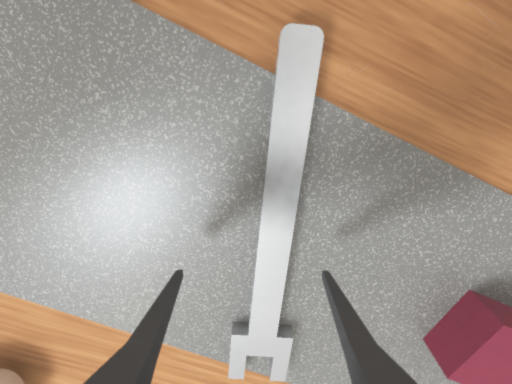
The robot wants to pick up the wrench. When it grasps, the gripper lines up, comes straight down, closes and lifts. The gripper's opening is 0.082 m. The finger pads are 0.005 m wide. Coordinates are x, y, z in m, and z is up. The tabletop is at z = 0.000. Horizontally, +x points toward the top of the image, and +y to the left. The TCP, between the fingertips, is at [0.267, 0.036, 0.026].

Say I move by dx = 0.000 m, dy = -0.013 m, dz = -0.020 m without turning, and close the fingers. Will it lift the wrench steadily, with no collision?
Yes
